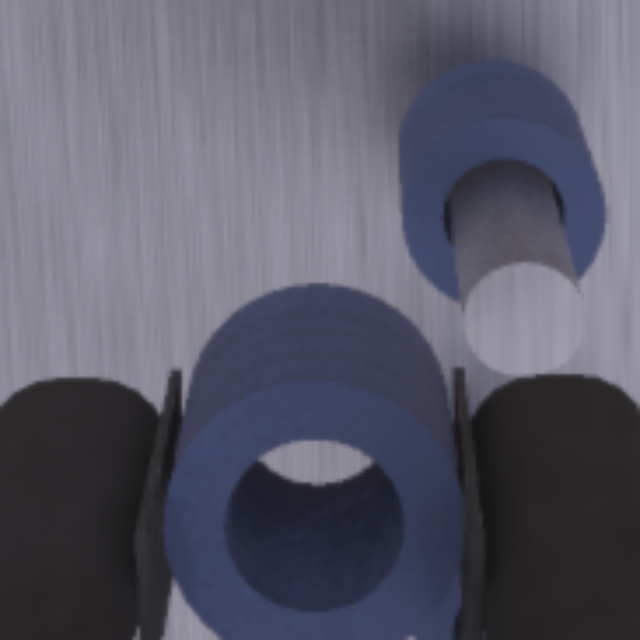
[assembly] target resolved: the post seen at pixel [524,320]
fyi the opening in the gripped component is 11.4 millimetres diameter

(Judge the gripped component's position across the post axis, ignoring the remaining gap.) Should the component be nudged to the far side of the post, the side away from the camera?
Yes
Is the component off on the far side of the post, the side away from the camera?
No
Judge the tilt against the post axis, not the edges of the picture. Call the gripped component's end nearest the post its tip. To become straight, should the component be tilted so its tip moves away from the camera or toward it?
It should be tilted so its tip moves toward the camera.
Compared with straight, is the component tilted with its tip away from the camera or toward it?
It's tilted with its tip away from the camera.
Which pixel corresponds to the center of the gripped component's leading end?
[317, 409]
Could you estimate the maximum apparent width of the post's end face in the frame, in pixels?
122
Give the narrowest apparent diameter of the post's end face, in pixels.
113
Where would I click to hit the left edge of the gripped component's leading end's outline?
[187, 419]
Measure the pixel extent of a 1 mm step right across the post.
12.3
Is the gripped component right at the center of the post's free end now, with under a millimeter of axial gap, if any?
no
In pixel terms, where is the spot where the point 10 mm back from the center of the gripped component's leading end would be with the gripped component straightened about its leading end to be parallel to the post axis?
[314, 482]
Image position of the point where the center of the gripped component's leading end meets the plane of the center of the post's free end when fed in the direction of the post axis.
[322, 309]
